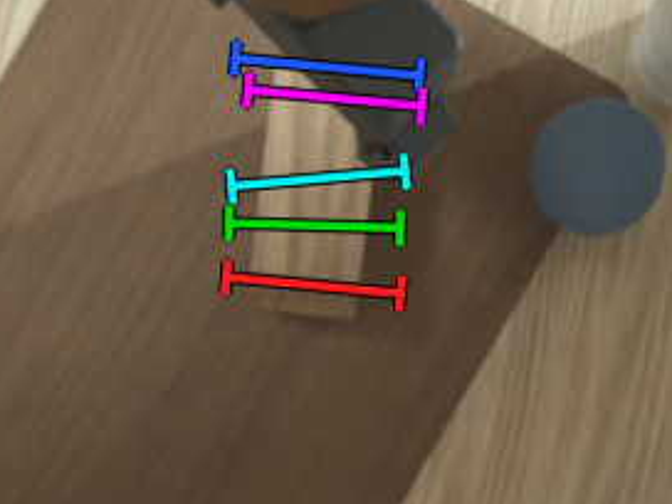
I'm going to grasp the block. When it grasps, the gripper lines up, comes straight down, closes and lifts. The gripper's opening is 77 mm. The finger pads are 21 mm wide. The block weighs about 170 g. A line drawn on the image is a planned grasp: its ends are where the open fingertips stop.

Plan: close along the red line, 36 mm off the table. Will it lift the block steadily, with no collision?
Yes.
